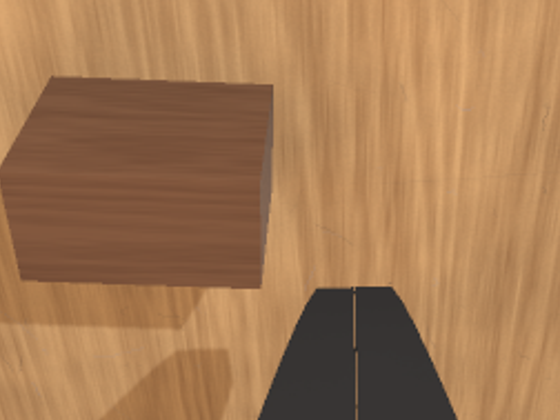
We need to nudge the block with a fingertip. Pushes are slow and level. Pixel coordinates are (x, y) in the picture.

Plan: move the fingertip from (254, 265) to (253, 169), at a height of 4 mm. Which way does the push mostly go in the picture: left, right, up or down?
up

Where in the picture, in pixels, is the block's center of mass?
(152, 178)

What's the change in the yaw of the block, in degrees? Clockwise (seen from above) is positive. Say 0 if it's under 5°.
-35
